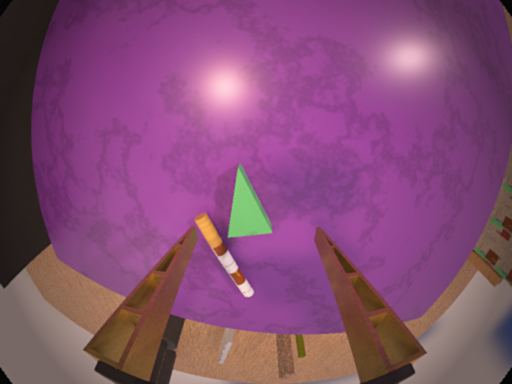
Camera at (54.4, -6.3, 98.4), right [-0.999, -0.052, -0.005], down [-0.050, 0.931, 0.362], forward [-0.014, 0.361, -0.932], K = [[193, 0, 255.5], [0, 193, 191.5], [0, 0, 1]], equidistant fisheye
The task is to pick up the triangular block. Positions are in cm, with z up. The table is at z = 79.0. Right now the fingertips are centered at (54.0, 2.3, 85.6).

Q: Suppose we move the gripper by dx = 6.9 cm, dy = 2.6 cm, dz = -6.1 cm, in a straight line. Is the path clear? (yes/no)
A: no

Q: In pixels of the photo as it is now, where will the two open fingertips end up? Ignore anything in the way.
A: (159, 218) and (236, 221)

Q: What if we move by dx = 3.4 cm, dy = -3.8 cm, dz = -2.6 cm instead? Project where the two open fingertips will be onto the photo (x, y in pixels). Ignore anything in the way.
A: (167, 177) and (276, 177)

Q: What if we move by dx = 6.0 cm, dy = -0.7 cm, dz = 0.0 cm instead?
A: (135, 218) and (242, 223)

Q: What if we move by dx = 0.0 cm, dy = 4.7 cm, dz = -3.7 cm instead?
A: (209, 249) and (297, 250)

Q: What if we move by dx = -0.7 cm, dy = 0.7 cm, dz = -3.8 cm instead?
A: (214, 218) and (310, 218)

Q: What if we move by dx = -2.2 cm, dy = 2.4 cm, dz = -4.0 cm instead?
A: (229, 232) and (320, 232)

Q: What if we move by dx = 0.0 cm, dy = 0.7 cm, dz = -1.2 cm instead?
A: (201, 231) and (310, 232)

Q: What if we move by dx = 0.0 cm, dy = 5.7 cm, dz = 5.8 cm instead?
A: (189, 330) and (314, 332)
